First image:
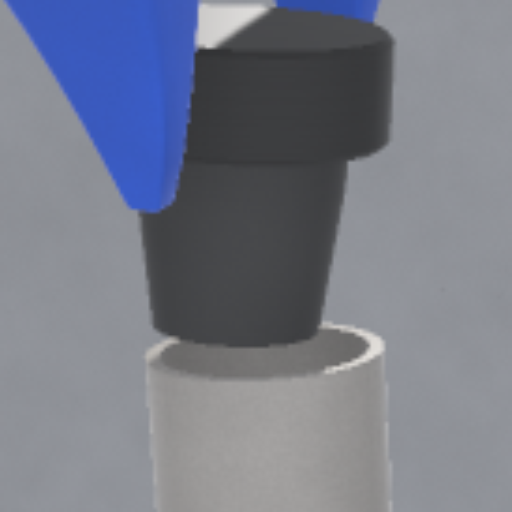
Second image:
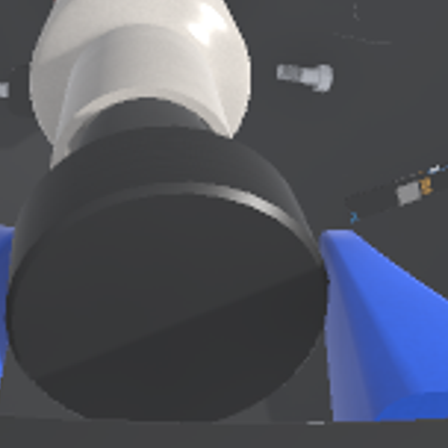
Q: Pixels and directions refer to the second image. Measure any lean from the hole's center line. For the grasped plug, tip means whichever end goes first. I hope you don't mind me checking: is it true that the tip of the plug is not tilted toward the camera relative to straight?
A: No

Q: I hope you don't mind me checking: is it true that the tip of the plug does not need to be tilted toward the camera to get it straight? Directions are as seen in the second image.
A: Yes

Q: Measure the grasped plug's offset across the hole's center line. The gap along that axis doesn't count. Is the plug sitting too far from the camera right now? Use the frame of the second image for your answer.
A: No

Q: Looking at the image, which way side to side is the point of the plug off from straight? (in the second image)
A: Left

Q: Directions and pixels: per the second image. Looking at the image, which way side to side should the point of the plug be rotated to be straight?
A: Right
